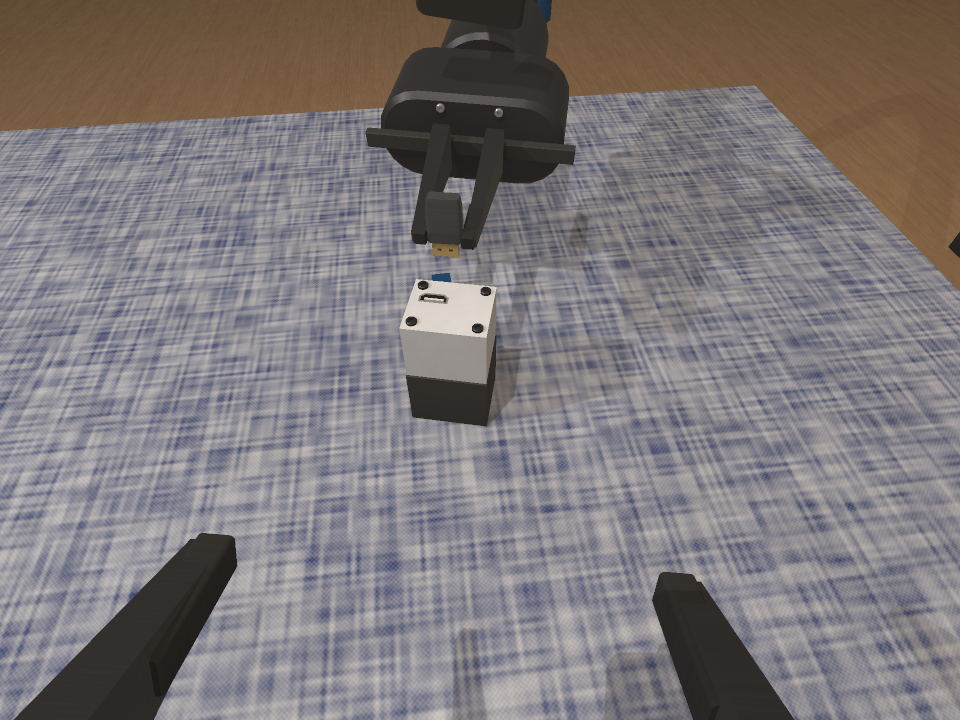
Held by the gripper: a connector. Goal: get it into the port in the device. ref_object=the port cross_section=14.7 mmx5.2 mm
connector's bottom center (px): (446,254)
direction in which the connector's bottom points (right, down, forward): [0.01, 0.75, 0.67]
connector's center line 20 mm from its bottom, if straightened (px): (444,223)
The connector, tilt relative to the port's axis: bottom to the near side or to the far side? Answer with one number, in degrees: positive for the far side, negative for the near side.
-7
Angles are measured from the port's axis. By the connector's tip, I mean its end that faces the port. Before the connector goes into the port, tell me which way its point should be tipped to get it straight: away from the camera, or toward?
Away
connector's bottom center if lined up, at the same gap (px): (430,263)
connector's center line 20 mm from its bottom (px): (444,221)
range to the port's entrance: 32.4 cm
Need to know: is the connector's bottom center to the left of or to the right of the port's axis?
right
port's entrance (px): (433,298)
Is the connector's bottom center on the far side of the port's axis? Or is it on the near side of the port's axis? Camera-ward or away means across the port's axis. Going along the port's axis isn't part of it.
far side
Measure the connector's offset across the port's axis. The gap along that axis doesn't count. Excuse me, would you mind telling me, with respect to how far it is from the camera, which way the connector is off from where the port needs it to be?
Too far from the camera
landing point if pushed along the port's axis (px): (448,289)
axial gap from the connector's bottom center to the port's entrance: 25 mm
